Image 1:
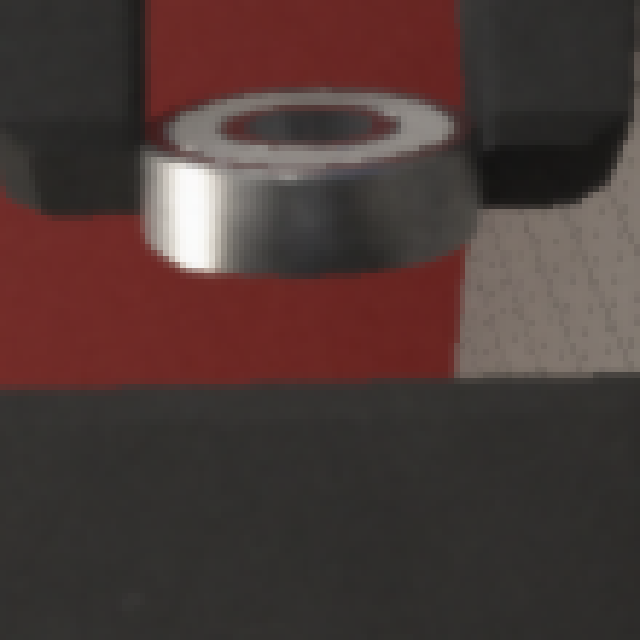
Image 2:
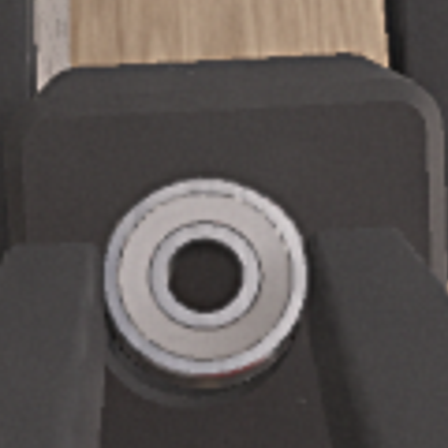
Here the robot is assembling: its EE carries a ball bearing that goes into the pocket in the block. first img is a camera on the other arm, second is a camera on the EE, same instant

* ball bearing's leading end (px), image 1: [311, 223]
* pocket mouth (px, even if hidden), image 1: [334, 420]
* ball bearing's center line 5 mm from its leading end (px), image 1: [309, 128]
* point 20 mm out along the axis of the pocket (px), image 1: [323, 45]
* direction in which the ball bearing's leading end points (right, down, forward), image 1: [0.02, 0.94, 0.33]
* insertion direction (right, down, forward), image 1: [0.03, 0.99, -0.15]
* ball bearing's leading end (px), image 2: [204, 291]
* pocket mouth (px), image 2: [193, 308]
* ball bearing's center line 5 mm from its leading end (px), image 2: [205, 275]
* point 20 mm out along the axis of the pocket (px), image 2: [196, 370]
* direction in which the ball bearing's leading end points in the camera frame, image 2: [0.01, 0.48, 0.87]
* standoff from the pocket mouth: 0.0096 m
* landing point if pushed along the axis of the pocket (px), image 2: [202, 266]
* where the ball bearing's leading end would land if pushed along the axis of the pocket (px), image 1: [316, 413]
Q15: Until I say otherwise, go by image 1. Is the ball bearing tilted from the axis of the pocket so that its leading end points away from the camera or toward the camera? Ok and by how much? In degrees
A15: away, 28°
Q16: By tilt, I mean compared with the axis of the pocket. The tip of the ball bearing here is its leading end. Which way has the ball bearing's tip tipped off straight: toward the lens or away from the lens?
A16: Away from the lens, by 28°.
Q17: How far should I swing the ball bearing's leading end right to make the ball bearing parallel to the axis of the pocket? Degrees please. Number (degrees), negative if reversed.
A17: 0
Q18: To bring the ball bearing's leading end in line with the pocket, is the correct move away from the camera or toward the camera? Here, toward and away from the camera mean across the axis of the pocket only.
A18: away
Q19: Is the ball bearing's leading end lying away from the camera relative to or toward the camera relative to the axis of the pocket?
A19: toward
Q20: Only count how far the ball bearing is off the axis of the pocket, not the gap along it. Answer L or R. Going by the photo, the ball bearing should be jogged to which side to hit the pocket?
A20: R
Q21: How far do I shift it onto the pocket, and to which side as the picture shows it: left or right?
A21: 0.9 mm to the right
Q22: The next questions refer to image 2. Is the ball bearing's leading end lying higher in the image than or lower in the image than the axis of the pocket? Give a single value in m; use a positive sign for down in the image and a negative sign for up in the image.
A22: -0.0040
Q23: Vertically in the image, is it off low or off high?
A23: High
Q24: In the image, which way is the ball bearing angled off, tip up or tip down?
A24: Tip down
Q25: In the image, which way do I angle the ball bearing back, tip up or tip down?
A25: Tip up
